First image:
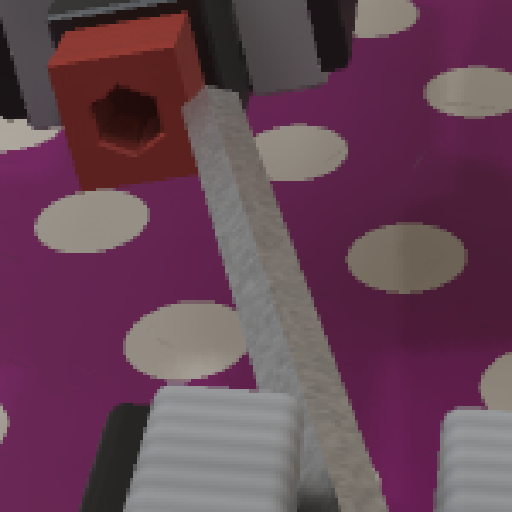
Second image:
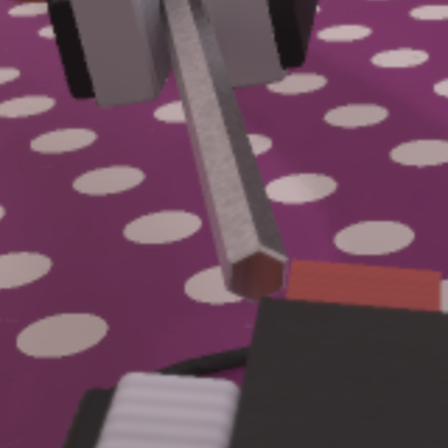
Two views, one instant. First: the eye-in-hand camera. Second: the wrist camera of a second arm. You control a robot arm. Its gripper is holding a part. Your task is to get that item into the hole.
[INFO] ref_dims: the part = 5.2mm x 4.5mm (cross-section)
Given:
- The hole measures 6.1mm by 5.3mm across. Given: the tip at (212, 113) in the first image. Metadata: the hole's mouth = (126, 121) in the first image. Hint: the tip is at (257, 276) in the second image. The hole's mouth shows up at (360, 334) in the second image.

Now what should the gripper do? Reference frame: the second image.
Tilt the part's rear end 15° right, pivoting on its tip. Move the part 8.2 mm right and 0.9 mm farther from the camera. Then push it straight in.
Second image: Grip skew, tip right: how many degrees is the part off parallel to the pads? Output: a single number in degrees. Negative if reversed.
14
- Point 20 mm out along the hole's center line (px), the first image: (77, 246)
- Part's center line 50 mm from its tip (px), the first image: (334, 495)
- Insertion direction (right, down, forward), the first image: [0.06, -0.34, 0.94]
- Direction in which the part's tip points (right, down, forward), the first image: [-0.19, -0.29, 0.94]
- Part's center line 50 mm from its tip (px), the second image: (189, 34)
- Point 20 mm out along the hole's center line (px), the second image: (371, 204)
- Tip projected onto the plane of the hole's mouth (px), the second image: (250, 307)
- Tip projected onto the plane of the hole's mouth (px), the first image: (219, 89)
